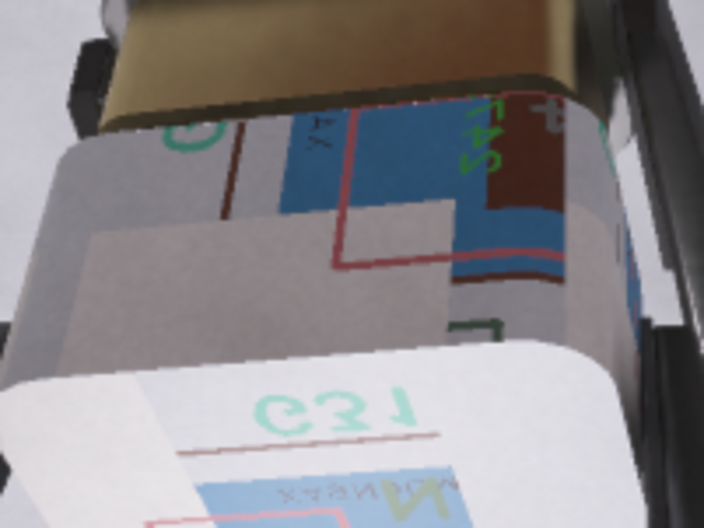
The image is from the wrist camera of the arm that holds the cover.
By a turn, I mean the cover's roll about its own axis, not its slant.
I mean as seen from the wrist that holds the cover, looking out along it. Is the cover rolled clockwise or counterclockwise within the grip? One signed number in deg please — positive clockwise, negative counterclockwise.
-8
